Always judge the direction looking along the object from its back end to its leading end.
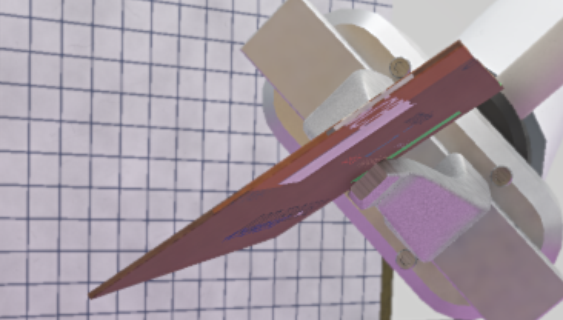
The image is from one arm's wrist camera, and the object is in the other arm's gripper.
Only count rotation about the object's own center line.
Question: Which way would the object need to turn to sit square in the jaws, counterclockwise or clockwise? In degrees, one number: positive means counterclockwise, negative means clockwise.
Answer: -10
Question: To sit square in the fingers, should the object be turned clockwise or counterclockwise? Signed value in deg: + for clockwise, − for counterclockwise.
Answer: 10
